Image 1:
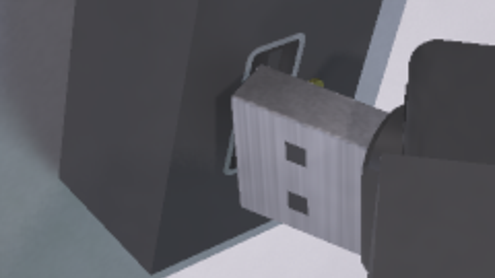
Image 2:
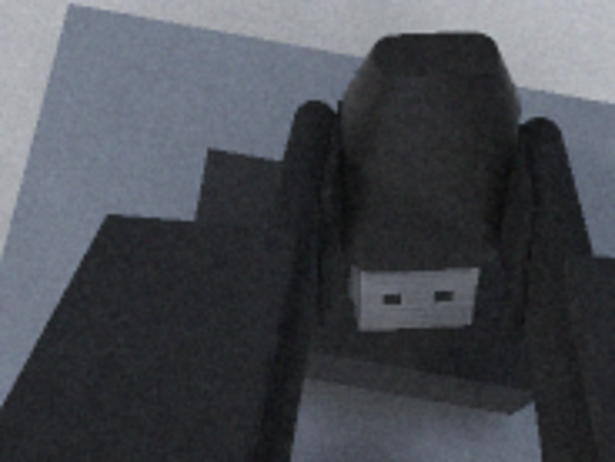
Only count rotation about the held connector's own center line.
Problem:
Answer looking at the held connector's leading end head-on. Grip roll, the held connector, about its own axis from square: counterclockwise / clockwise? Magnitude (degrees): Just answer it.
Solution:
9° clockwise

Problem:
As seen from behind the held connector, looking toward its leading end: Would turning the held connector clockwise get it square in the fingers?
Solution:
Yes

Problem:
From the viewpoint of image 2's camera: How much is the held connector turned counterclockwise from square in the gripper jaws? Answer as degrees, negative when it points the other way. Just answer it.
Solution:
9

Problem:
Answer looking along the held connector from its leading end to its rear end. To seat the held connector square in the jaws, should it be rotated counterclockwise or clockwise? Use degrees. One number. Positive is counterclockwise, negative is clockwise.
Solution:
9
